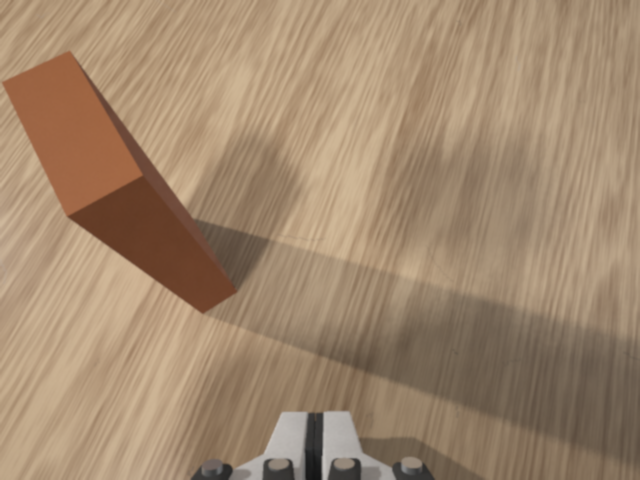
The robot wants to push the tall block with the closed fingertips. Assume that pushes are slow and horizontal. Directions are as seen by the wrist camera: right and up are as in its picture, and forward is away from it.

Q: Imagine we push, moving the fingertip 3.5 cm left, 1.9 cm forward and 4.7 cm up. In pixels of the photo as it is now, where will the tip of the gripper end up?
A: [217, 288]

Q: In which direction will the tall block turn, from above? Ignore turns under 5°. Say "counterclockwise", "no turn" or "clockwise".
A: no turn
